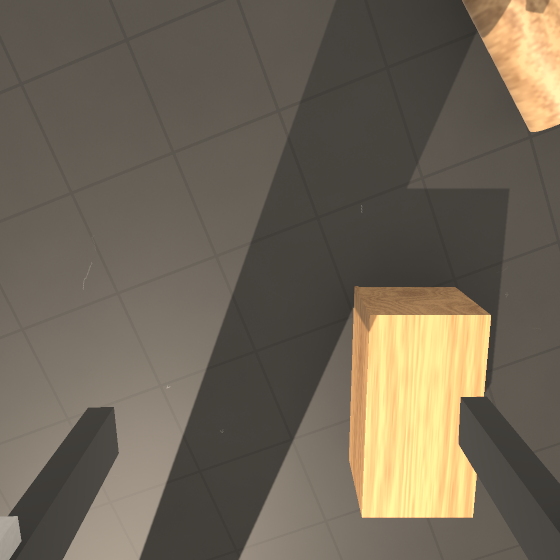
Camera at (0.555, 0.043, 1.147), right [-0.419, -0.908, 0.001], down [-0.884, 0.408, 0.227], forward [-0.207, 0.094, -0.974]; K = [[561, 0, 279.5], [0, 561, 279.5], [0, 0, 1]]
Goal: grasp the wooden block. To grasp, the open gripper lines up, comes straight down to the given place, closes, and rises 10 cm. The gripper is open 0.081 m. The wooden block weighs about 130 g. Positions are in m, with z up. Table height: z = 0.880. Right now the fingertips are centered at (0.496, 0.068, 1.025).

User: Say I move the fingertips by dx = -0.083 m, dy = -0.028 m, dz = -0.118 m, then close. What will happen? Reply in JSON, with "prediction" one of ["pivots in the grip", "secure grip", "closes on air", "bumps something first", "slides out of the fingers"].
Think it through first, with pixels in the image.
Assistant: Open fingertips: (325, 430) and (499, 425)
Their height above the table: 0.028 m
Way in: clear.
The fingers overlap it by 0.020 m from their tips.
Width at the pads: 0.049 m
Once gripped, the pads press on it head-on.
Weight: about 130 g
Center of mass: (410, 396), 0.014 m horizontally from the middle of where it's gripped
The pads can hold that.
Answer: {"prediction": "secure grip"}

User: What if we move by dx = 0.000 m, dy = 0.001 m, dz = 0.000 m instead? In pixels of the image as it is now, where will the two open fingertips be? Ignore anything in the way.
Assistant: (114, 430) and (455, 421)

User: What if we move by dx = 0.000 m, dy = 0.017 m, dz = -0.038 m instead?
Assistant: (103, 389) and (368, 382)

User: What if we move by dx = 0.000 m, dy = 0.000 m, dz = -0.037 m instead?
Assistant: (151, 369) and (420, 362)

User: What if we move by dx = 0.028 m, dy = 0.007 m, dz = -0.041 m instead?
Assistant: (90, 293) and (361, 285)
